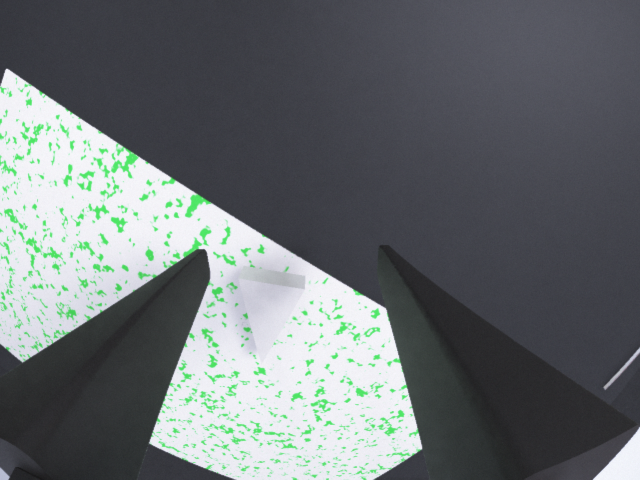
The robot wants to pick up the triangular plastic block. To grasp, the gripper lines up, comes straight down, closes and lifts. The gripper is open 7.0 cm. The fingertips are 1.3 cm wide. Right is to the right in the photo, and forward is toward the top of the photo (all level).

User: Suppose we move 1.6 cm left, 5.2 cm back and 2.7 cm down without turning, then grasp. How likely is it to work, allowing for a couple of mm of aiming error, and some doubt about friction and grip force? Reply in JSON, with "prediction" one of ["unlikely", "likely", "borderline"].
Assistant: {"prediction": "unlikely"}
